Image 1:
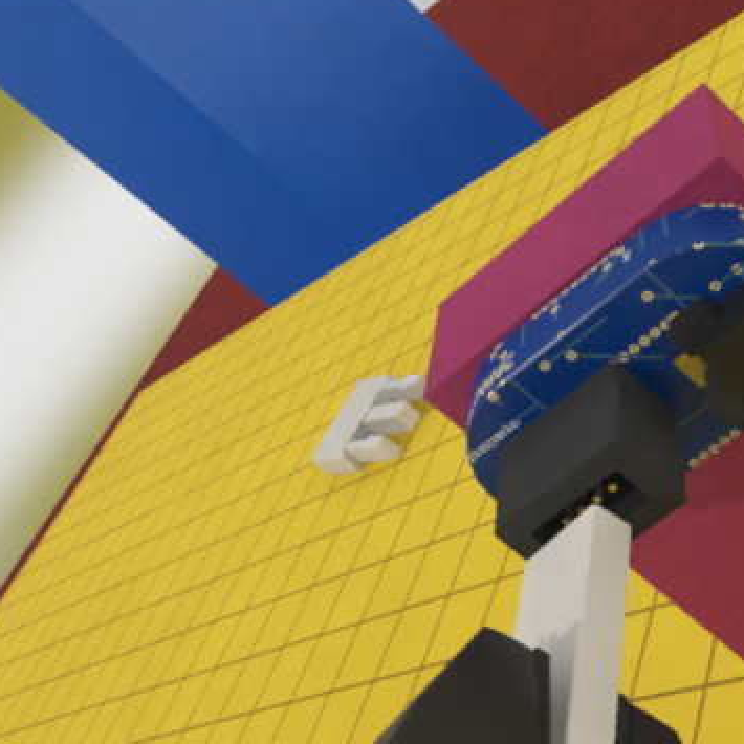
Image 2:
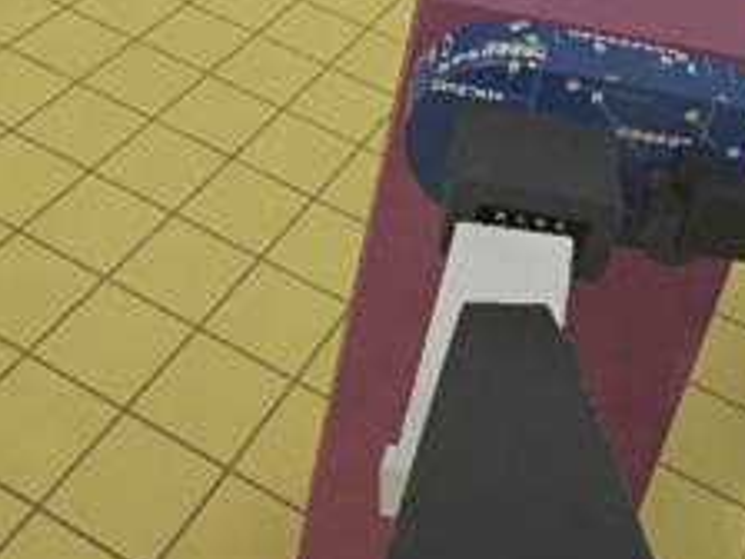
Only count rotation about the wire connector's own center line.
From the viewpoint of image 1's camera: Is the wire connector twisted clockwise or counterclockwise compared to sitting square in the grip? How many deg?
0 degrees
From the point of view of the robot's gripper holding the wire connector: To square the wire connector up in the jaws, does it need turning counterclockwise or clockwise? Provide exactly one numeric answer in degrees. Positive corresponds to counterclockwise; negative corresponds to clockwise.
0
